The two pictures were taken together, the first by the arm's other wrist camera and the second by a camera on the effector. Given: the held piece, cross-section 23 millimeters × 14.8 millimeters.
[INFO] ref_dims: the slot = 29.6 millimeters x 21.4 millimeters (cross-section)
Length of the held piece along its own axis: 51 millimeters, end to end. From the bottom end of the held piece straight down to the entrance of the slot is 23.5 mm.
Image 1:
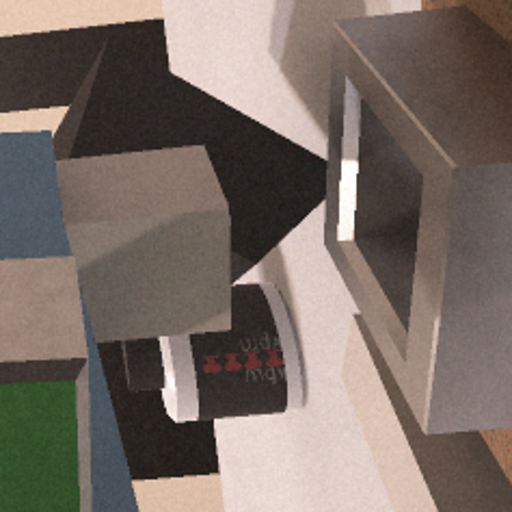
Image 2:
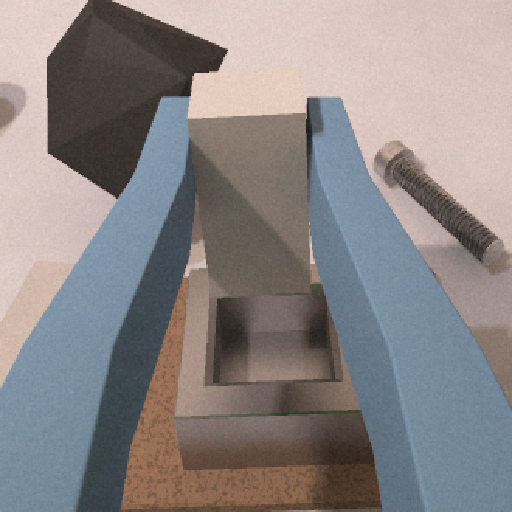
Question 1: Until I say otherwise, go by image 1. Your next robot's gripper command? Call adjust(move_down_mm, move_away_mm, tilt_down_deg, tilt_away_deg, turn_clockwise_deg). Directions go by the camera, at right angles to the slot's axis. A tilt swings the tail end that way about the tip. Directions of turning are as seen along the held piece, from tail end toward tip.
adjust(-0.9, -1.2, 0, 0, 0)
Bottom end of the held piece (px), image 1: (217, 235)
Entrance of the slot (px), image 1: (374, 213)
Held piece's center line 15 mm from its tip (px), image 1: (119, 245)
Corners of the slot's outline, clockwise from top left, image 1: (350, 91), (415, 179), (400, 344), (342, 240)
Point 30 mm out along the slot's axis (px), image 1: (174, 233)
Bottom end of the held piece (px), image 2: (260, 265)
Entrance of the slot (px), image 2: (271, 330)
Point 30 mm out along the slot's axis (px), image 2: (265, 247)
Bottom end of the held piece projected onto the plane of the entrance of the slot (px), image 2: (266, 329)
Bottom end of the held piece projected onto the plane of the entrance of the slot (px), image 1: (372, 220)
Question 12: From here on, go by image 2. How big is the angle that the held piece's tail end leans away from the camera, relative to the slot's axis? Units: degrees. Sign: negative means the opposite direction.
0
